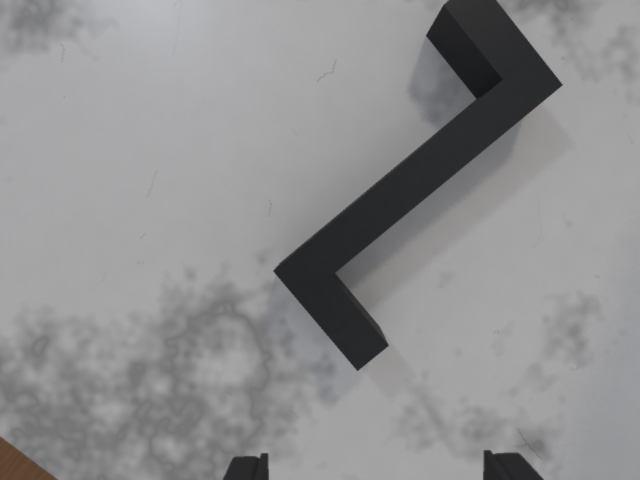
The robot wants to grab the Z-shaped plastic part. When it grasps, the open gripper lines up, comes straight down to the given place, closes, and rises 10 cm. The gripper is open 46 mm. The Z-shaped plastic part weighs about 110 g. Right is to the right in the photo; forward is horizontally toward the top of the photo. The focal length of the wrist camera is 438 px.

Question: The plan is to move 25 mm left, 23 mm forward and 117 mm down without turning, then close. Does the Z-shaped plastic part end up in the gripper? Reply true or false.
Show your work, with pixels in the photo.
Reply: Open fingertips: (246, 282) and (342, 280)
Their height above the table: 6 mm
Way in: a finger hits the Z-shaped plastic part at (345, 301).
Answer: false
